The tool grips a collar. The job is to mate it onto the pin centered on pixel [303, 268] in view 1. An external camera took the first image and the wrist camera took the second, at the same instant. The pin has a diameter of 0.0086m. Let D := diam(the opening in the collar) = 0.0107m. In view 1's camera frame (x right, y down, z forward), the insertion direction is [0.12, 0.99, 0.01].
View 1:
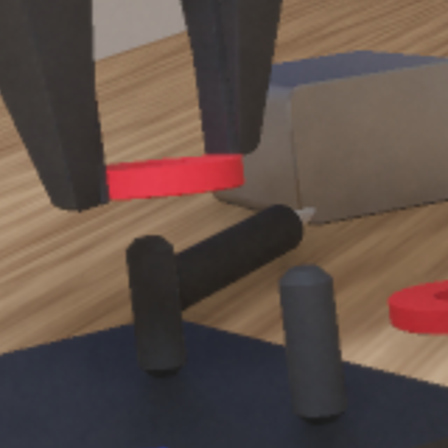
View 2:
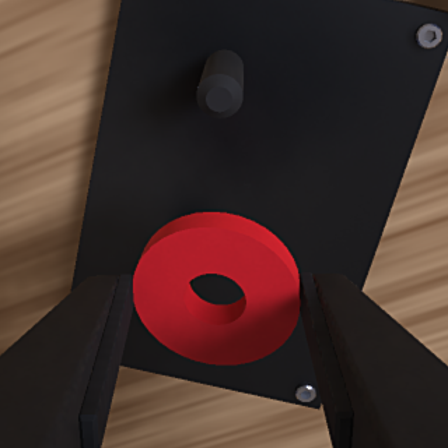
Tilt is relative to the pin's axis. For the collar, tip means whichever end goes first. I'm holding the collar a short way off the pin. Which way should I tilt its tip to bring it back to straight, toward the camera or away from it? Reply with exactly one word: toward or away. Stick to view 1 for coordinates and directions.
away
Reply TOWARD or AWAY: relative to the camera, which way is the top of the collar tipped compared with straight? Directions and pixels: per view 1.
AWAY
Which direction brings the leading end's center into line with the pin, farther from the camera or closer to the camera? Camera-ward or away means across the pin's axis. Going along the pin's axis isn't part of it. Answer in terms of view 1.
closer
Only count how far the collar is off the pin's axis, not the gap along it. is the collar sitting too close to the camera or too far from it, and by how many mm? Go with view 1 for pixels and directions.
too far from the camera, 21.1 mm
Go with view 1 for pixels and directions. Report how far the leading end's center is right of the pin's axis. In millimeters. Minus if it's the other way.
-21.8
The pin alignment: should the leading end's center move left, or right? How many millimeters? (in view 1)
right, 21.8 mm
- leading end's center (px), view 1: (159, 191)
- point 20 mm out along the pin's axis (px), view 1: (289, 142)
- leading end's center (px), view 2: (218, 280)
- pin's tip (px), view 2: (219, 99)
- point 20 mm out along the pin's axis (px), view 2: (212, 141)
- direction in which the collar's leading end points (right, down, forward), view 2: [0.13, -0.33, 0.94]
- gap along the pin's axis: 10.9 mm
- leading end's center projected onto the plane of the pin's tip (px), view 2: (221, 246)
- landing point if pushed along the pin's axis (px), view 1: (167, 256)
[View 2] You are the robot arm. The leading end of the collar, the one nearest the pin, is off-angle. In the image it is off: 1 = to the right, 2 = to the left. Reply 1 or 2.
1
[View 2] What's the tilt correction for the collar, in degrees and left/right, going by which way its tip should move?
4° left
